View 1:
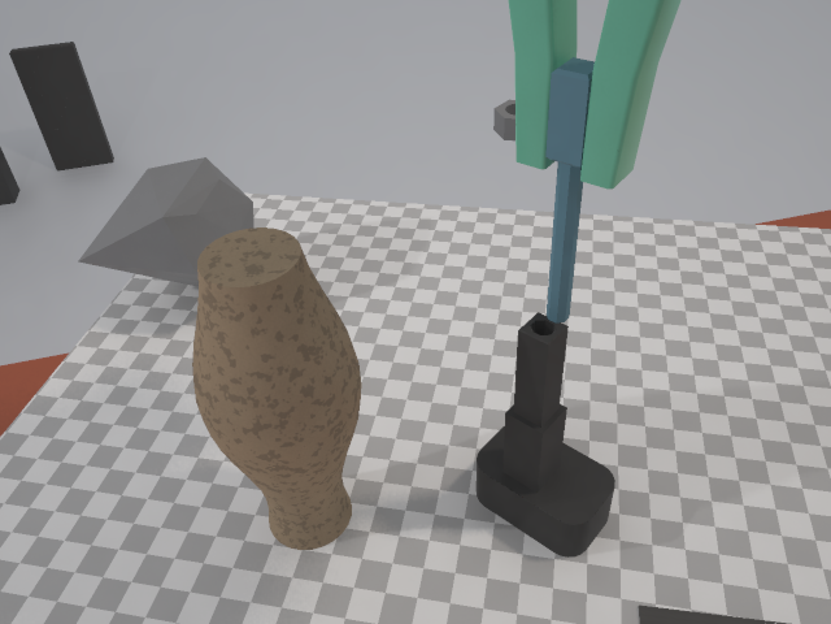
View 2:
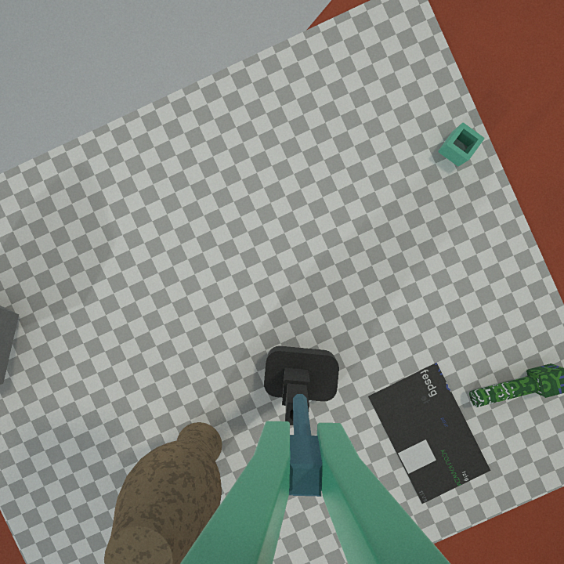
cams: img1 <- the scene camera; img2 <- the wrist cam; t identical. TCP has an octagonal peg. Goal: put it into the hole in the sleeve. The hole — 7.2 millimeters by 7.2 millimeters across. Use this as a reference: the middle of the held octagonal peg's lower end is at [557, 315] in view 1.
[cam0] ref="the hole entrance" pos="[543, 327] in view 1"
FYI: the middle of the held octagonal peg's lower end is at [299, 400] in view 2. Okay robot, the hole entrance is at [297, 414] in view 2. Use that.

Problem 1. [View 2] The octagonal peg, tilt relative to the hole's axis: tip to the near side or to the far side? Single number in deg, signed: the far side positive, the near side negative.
-1

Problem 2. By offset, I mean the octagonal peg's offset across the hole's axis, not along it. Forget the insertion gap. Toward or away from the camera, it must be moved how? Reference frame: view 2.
Away from the camera

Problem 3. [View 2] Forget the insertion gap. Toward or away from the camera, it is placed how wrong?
Too much toward the camera
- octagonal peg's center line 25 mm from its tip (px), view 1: [563, 251]
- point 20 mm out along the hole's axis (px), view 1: [547, 275]
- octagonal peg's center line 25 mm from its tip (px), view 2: [301, 418]
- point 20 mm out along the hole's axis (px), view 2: [298, 429]
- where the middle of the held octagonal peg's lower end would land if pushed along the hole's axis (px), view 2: [299, 400]
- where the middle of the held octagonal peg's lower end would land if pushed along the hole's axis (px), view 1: [557, 316]

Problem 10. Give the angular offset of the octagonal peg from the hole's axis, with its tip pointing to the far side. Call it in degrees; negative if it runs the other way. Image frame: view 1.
1
